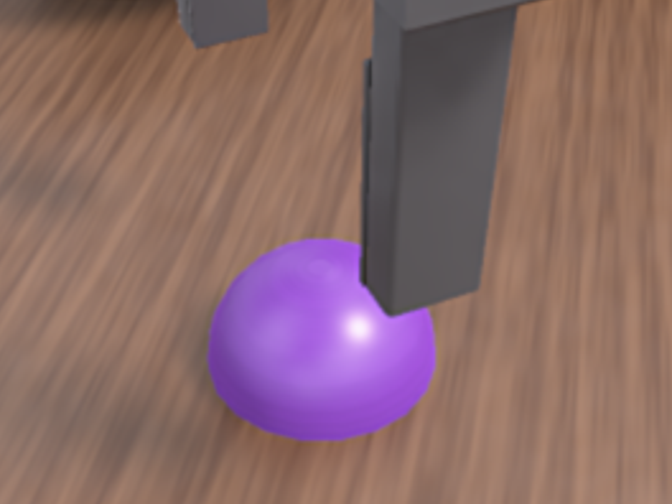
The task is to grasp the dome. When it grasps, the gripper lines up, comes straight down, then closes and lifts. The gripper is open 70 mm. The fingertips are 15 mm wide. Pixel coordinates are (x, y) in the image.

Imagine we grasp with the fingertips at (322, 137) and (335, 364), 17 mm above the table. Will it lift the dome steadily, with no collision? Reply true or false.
false
